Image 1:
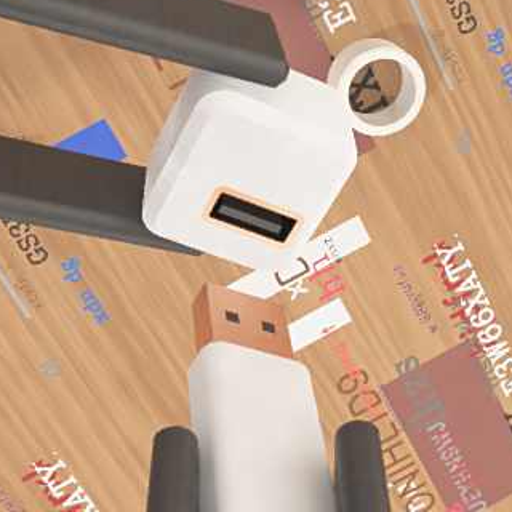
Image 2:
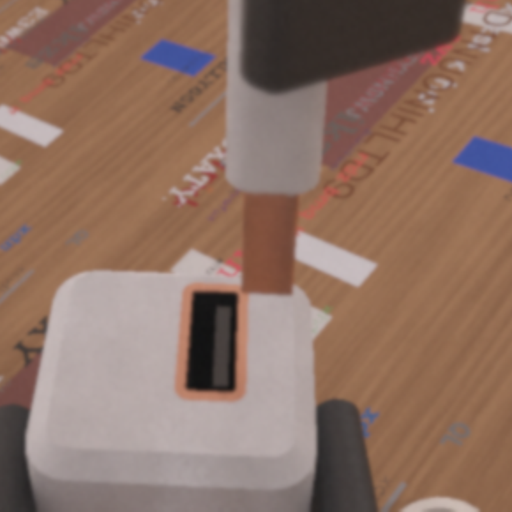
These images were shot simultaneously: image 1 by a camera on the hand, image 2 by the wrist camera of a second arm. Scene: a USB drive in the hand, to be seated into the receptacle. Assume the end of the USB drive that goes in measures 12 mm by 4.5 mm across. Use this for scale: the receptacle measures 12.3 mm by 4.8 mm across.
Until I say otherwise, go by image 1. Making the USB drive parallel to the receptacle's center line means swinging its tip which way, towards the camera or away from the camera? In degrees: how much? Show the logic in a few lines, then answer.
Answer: Tip at (238, 303)
30 mm back along its center line: (266, 492)
If it were straight, that would be at (243, 487)
The difference has a component of 7.7 px away from the camera
At about 6.03 px/mm, that's 7.7 / 6.03 = 1.3 mm
Its back end leans asin(1.3 / 30) = 2° that way, so its tip points towards the camera
So: Away, 2°
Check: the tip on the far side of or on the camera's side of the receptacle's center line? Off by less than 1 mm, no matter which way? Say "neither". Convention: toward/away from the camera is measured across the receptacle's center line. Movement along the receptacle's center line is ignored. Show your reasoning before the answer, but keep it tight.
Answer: Image 1: tip at (238, 303), receptacle at (253, 218)
Image 2: tip at (268, 249), receptacle at (212, 339)
Let g be the gap along the axis, d the offset away from image 1's camera, and s the offset to the right in image 1
s ≈ -2.6 mm
In image 1 it looks 11.4 mm out along the axis: 0.6 g + 0.8 d + 0.01 s = 11.4
In image 2 it looks 4.9 mm across the axis (right is positive): 0.91 d - 0.43 s = 4.9
Solving: g = 13.5 mm, d = 4.2 mm
So: Far side
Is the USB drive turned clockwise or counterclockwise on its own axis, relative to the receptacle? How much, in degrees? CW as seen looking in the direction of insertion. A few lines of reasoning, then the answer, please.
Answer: Across its tip, its midline runs from (197, 291) to (276, 314)
Matched to the receptacle, that would run from (197, 292) to (277, 314)
So it's rolled about 1° clockwise
So: Clockwise, 1°
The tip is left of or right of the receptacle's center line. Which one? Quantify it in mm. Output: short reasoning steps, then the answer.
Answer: Tip at (238, 303), receptacle at (253, 218)
Gap along the axis ≈ 13.5 mm
Pushed straight in, it lands at (236, 241)
Its miss has a component of 17.7 px left
Scale that way ≈ 6.87 px/mm
Offset = 17.7 / 6.87 = 2.6 mm
So: Left, 2.6 mm
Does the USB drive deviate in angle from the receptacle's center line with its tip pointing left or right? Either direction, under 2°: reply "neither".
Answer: Left
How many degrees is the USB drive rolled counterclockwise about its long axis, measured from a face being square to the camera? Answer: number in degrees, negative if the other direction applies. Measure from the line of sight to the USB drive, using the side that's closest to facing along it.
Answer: -33
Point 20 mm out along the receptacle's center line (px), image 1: (258, 311)
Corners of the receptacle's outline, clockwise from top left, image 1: (221, 191), (298, 219), (283, 243), (207, 216)
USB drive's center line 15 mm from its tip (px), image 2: (274, 112)
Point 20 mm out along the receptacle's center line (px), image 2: (214, 192)
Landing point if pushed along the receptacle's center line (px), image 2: (262, 344)
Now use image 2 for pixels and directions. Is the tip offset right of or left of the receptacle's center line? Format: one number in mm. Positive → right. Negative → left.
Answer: 4.9
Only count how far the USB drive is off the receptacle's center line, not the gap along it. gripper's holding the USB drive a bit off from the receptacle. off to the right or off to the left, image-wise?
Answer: to the right
